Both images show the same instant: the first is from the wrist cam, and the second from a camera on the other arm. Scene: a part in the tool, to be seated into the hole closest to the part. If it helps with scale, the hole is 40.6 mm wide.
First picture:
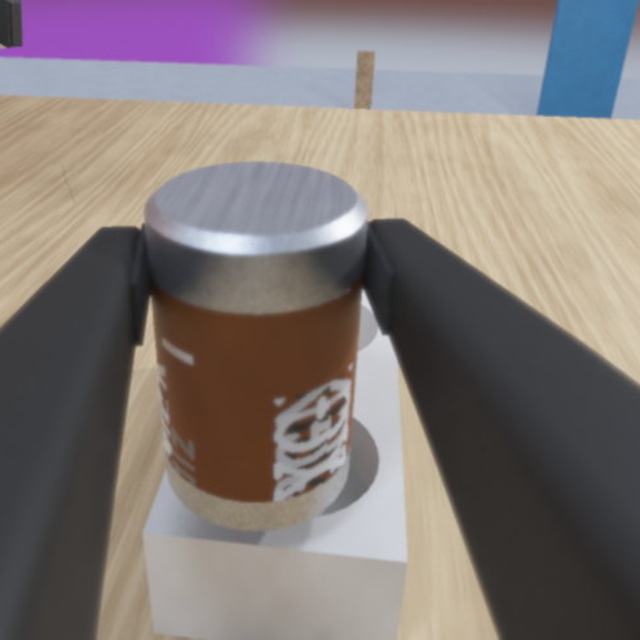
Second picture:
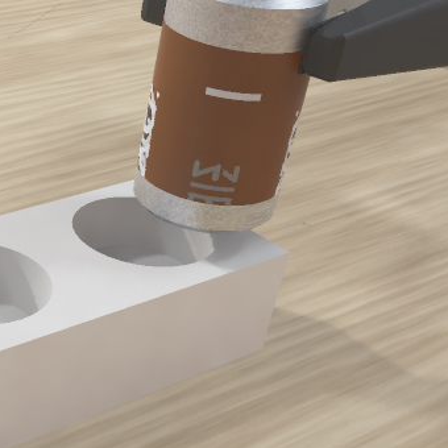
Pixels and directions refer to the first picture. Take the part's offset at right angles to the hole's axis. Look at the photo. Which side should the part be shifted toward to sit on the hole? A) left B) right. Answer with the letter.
B

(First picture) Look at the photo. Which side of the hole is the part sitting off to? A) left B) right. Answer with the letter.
A

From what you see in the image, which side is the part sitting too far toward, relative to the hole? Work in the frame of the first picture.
The left

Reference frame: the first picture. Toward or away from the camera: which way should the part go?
Away from the camera
